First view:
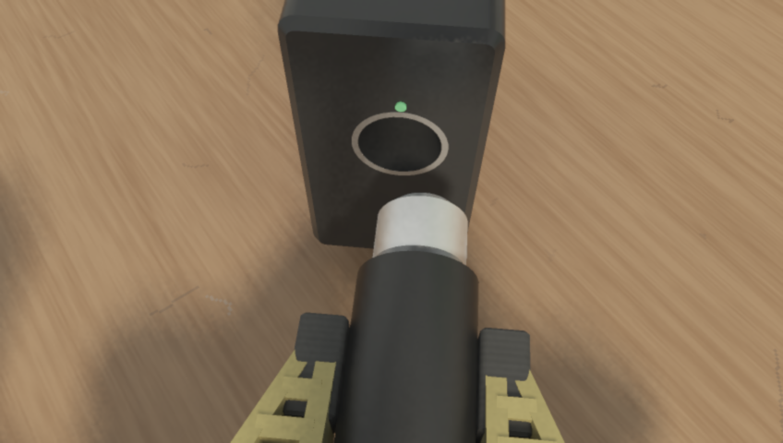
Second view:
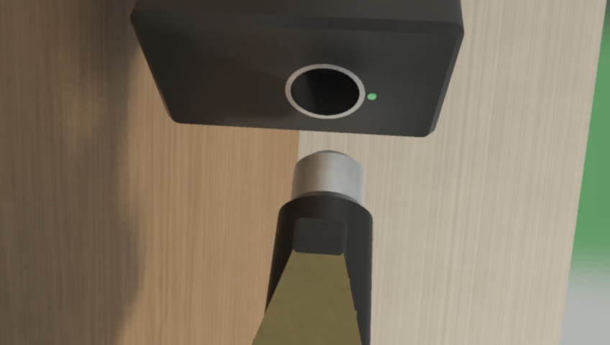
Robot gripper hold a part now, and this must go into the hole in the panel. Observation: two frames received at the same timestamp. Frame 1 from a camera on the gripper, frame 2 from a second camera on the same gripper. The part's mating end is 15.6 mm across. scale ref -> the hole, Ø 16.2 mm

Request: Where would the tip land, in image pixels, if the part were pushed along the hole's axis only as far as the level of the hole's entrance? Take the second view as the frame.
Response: [334, 109]

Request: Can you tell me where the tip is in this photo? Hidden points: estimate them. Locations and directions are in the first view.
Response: [423, 211]

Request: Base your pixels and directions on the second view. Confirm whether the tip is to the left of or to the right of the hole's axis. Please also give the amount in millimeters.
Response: right, 3 mm

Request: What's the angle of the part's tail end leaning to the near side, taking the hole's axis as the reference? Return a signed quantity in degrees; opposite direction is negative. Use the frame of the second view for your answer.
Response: 0

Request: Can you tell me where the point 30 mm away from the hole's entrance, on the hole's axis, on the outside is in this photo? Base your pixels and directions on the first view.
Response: [384, 284]

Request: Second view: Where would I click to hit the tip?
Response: [329, 164]

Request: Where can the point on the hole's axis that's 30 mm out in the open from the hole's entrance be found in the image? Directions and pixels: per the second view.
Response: [314, 205]

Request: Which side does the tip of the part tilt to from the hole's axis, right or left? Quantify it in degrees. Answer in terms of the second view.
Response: 0°

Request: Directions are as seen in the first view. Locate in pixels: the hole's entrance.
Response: [399, 145]

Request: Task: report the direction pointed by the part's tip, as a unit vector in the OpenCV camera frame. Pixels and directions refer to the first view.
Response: [0.09, -0.83, 0.54]

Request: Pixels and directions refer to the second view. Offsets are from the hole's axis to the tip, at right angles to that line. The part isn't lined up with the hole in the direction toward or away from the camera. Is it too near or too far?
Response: Too far

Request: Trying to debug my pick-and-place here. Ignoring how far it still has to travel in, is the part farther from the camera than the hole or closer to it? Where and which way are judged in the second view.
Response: Farther

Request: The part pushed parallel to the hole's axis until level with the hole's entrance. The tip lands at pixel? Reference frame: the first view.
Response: [429, 140]

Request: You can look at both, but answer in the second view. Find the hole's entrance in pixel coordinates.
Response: [324, 93]
